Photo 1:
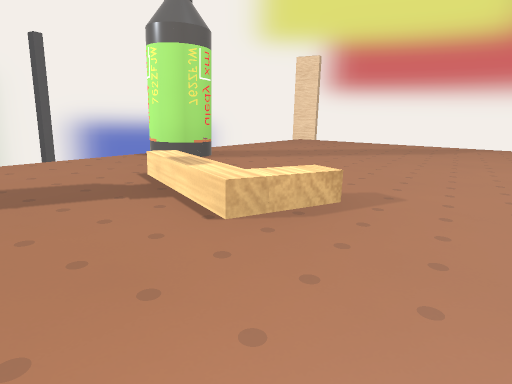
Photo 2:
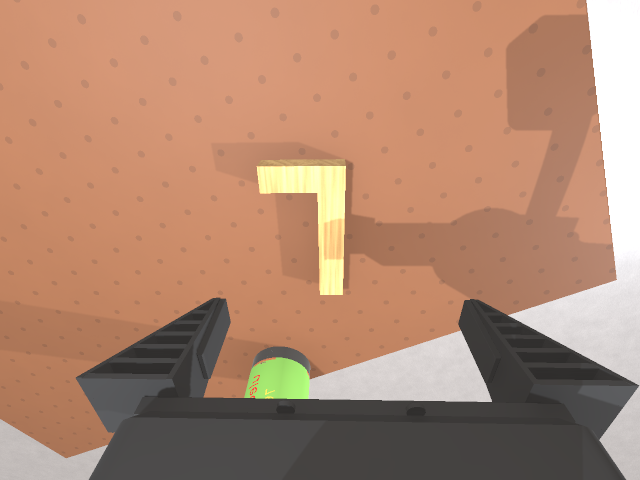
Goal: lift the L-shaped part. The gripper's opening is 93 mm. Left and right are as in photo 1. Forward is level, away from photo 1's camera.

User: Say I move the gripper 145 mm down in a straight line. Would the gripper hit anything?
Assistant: Yes
